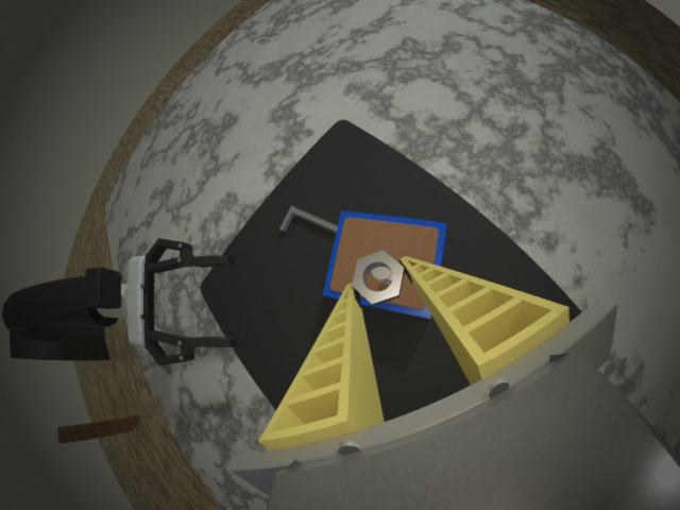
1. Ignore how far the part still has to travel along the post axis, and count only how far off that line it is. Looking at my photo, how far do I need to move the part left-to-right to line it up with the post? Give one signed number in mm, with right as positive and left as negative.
-2.7 mm
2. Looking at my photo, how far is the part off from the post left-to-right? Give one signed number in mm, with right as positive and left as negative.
+2.7 mm
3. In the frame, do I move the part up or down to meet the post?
up
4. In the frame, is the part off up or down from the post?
down
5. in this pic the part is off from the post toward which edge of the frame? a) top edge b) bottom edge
b
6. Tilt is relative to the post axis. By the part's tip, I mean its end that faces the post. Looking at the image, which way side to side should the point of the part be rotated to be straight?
Right
